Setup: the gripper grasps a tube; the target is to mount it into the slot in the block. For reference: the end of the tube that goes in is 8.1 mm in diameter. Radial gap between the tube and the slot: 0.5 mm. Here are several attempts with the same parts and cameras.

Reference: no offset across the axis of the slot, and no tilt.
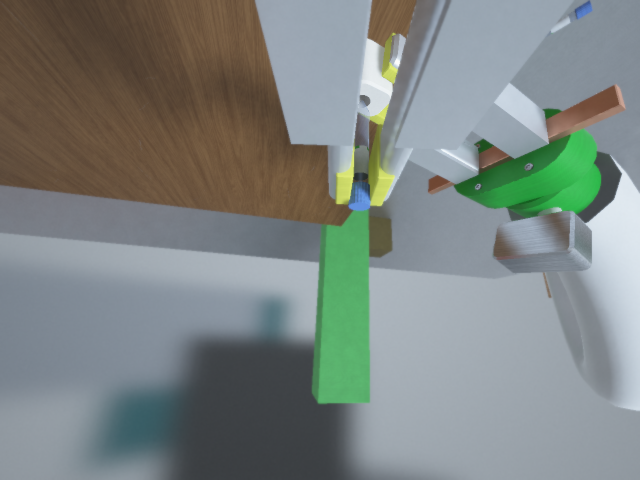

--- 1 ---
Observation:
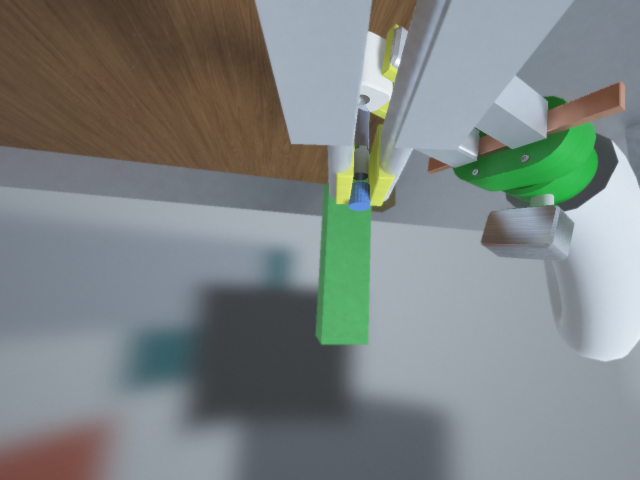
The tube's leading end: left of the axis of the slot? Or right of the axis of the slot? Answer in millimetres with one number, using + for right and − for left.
0

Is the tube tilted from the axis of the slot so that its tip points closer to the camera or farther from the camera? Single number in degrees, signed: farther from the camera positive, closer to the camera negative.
+10
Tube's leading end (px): (361, 101)
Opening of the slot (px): (361, 99)
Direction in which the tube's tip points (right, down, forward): [0.06, -0.96, 0.27]
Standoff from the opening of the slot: 1 mm

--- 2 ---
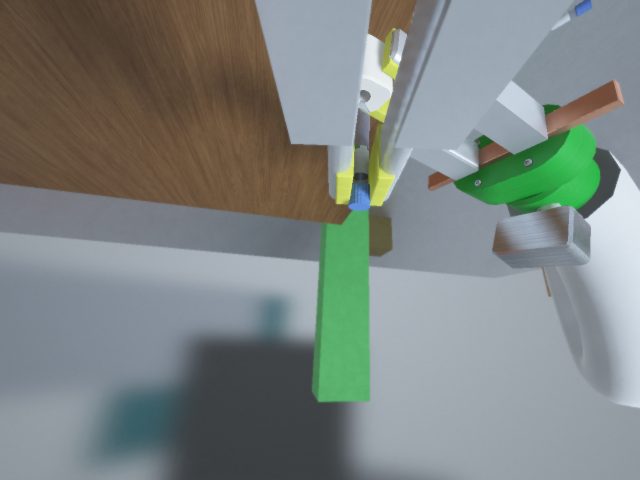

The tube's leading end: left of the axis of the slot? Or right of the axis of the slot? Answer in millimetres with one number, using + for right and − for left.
0

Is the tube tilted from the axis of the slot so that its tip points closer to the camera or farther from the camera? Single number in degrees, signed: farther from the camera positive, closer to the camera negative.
0
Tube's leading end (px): (362, 101)
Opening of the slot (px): (362, 96)
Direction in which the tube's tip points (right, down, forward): [0.06, -0.96, 0.27]
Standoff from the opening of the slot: 3 mm

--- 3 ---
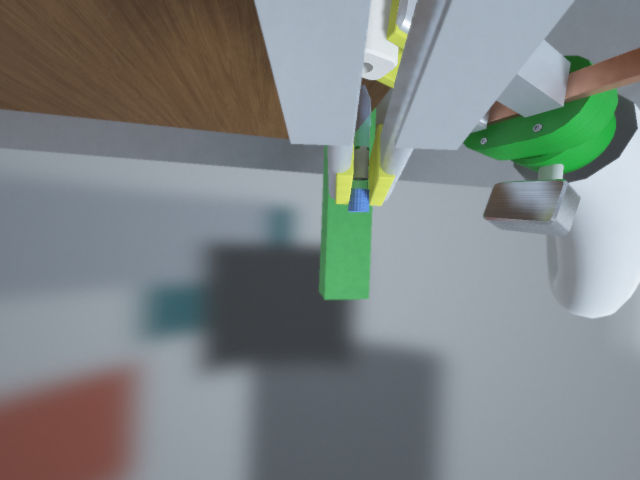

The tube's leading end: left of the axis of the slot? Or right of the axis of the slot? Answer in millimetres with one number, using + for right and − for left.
0

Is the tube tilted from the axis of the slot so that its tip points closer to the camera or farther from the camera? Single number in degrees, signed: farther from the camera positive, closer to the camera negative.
+2
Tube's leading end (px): (363, 86)
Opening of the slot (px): (363, 68)
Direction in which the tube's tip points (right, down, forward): [0.03, -1.00, -0.04]
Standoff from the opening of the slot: 10 mm

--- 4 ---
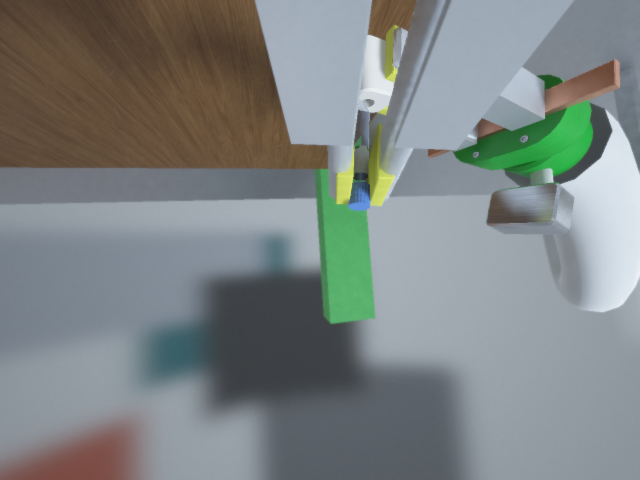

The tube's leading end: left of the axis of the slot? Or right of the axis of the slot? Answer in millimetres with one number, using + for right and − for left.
-2

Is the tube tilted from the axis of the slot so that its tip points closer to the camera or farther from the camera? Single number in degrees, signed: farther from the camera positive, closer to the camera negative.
+16
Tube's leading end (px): (361, 101)
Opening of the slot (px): (366, 103)
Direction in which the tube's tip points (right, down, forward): [0.06, -0.96, 0.27]
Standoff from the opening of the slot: 0 mm

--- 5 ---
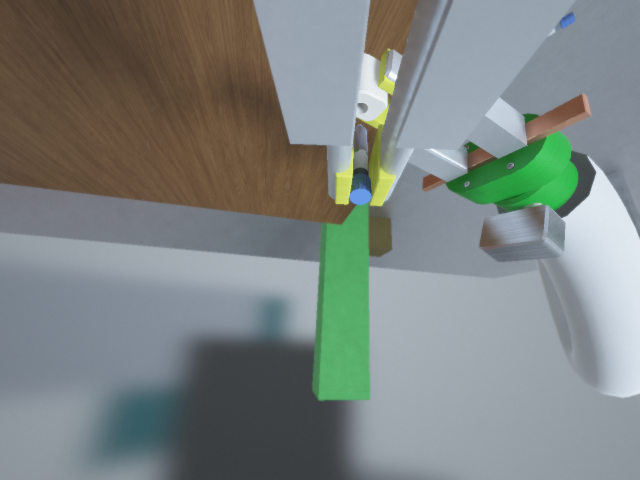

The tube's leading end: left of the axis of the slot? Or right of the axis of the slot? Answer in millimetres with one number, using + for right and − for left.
0

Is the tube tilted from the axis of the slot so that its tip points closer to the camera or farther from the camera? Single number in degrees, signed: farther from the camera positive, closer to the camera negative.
+22
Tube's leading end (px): (359, 125)
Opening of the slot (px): (360, 108)
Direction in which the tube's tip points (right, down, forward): [0.07, -0.79, 0.61]
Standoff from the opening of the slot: 12 mm

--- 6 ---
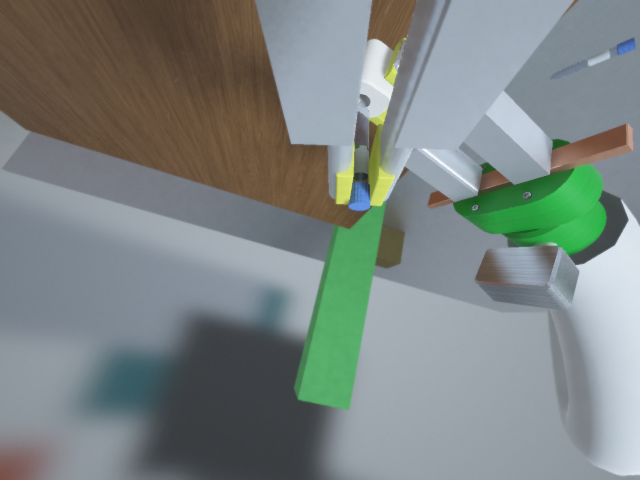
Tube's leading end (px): (361, 101)
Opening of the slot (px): (362, 101)
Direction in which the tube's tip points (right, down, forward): [0.06, -0.96, 0.27]
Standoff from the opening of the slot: 1 mm
